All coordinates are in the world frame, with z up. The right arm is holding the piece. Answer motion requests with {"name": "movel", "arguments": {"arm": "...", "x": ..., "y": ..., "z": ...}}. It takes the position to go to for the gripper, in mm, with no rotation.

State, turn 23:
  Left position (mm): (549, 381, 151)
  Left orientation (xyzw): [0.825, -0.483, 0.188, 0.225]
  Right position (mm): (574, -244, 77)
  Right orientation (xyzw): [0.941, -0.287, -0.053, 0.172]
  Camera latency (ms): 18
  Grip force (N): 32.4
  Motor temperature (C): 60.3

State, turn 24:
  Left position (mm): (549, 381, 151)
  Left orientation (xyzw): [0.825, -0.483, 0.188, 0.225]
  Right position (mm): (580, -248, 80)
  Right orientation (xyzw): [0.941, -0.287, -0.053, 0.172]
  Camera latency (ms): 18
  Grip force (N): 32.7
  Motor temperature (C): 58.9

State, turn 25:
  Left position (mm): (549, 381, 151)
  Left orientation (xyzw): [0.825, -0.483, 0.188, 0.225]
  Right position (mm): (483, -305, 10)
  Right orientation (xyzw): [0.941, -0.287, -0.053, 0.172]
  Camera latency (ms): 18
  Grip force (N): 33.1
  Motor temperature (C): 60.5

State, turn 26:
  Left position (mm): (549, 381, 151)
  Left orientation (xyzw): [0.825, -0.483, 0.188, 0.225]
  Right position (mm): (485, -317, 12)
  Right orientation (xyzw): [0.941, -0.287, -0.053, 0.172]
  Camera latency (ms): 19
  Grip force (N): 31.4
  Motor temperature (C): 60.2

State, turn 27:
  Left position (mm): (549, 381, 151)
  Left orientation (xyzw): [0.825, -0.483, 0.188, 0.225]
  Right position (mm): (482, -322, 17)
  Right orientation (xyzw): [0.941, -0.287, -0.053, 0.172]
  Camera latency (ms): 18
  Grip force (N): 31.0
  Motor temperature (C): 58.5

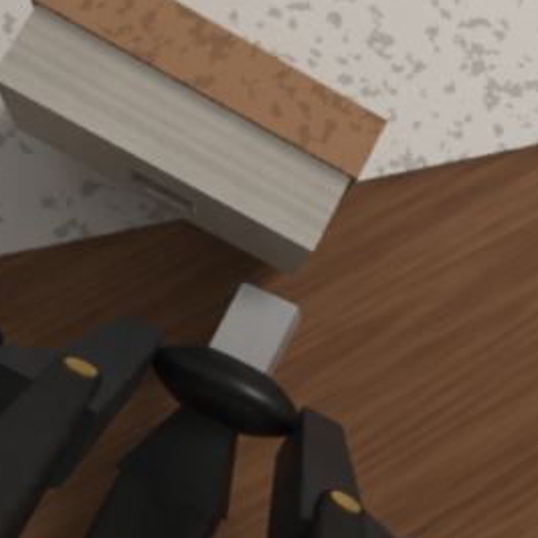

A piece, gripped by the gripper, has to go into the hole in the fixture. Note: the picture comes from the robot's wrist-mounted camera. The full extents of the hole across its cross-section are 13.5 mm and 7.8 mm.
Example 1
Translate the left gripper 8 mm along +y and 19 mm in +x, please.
{"name": "movel", "arguments": {"arm": "left", "x": 568, "y": 389, "z": 151}}
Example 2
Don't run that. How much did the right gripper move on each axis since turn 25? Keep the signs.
(-1, -17, 7)
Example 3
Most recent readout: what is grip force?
31.0 N
